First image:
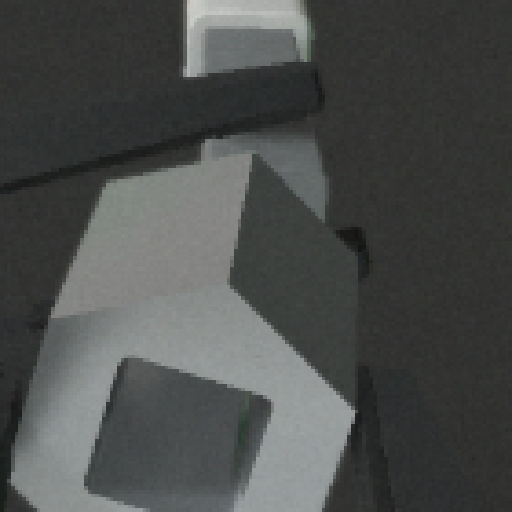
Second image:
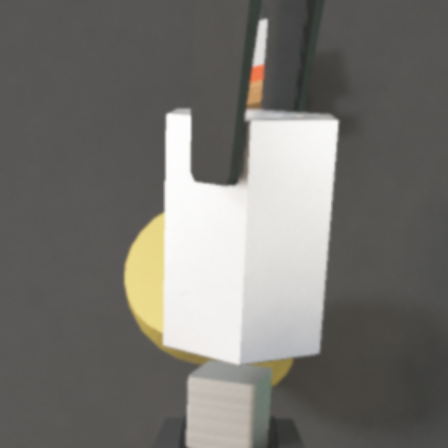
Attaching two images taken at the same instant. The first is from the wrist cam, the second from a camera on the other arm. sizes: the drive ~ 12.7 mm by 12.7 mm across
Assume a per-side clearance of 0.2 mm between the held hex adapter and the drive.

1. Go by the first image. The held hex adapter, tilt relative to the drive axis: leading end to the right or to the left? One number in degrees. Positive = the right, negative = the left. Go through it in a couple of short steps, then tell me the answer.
Leading end at [211, 286]
30 mm back along its center line: [185, 408]
If it were straight, that would be at [213, 402]
The difference has a component of 28.4 px to the left
At about 11.63 px/mm, that's 28.4 / 11.63 = 2.4 mm
Its rear end leans asin(2.4 / 30) = 5° that way, so its leading end points to the right
Answer: 5
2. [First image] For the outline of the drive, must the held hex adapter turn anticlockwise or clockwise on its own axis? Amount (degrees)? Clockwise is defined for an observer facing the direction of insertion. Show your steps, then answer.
Across its leading end, its midline runs from [87, 249] to [335, 323]
Matched to the drive, that would run from [83, 279] to [341, 292]
So it's rolled about 15° clockwise
Answer: 15° anticlockwise
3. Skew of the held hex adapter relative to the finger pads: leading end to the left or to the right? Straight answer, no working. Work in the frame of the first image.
right
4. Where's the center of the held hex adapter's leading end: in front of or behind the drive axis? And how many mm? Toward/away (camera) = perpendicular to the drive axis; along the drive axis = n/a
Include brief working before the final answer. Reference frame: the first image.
The first image: leading end at [211, 286], drive at [264, 230]
The second image: leading end at [242, 336], drive at [231, 372]
Let g be the gap along the axis, d the offset away from the first image's camera, and s the offset to the right in the first image
s ≈ -5.7 mm
In the first image it looks 5.0 mm out along the axis: 0.31 g + 0.95 d + 0.04 s = 5.0
In the second image it looks 6.3 mm out along the axis: 0.96 g - 0.06 d + 0.27 s = 6.3
Solving: g = 8.3 mm, d = 2.8 mm
Answer: 2.8 mm behind
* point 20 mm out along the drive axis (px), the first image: [270, 295]
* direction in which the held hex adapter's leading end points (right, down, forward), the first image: [0.13, -0.32, 0.94]
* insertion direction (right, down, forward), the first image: [0.05, -0.30, 0.95]
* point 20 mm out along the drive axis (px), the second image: [236, 264]
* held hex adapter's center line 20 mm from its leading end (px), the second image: [247, 223]
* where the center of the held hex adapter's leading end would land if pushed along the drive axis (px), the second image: [240, 382]
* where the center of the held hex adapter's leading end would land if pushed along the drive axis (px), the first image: [211, 260]
